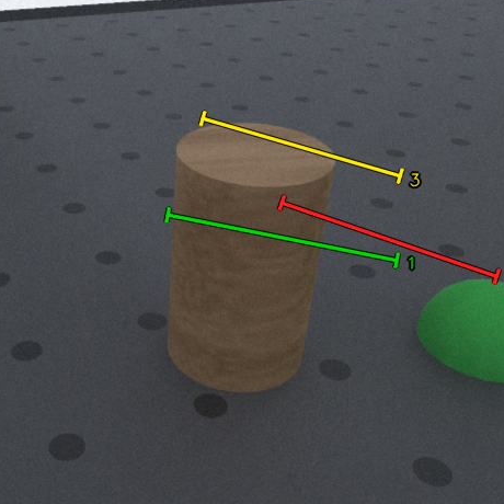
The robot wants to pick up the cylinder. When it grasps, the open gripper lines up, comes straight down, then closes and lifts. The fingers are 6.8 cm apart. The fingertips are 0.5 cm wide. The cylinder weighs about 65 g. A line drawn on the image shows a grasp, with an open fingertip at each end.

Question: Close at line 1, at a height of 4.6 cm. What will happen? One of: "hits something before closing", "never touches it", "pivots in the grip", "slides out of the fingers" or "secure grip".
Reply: secure grip
